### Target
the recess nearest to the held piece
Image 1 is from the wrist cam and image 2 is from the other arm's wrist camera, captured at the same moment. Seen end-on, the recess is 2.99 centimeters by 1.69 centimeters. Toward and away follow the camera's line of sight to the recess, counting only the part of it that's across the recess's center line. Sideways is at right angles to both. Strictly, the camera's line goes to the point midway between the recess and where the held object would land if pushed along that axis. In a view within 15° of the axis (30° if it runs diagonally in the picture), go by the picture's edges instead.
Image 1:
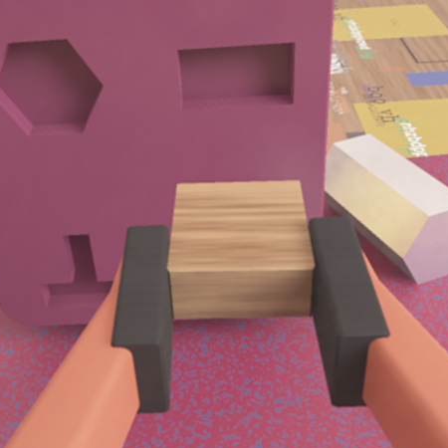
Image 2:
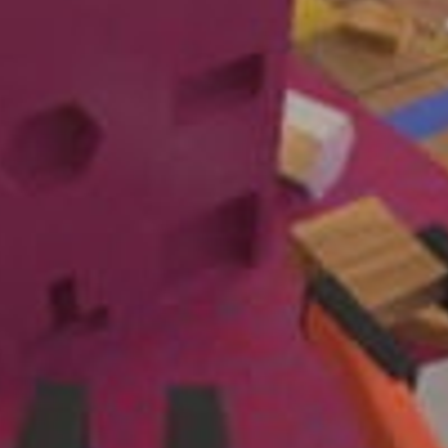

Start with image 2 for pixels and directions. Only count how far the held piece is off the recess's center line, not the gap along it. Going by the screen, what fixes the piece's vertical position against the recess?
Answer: Bring it higher
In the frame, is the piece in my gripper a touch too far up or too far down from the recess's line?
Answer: down
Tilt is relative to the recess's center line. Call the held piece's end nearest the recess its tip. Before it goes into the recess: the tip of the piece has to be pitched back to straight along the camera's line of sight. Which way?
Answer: Toward the lens
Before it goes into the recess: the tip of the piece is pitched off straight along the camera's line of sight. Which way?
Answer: Away from the lens
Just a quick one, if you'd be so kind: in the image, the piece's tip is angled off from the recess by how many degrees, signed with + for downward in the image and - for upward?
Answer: -2°
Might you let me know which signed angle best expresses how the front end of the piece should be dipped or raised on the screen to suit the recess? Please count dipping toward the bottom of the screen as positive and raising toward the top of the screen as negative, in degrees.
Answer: +2°
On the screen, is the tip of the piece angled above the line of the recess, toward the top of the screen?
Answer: Yes
